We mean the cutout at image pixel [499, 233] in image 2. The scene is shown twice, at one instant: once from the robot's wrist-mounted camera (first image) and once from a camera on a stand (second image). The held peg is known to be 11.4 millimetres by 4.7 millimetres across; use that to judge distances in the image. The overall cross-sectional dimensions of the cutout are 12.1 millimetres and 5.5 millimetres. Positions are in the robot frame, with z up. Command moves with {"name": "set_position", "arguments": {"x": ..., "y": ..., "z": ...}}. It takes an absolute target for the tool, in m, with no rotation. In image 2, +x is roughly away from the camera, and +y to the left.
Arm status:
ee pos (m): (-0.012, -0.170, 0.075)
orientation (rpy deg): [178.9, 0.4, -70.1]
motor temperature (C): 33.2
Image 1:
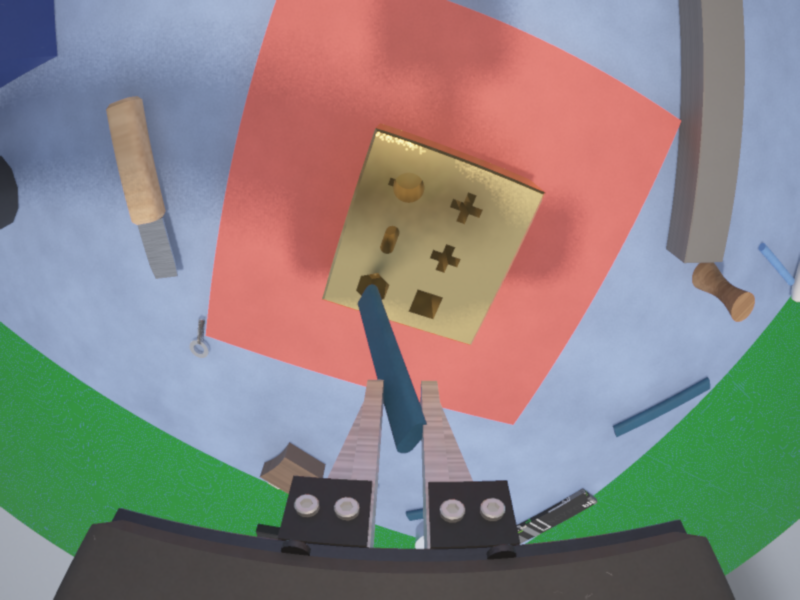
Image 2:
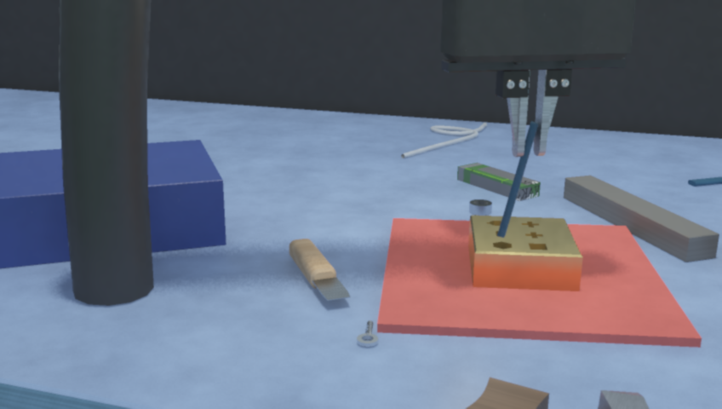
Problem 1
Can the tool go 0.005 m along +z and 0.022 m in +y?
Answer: {"name": "set_position", "arguments": {"x": -0.012, "y": -0.148, "z": 0.080}}
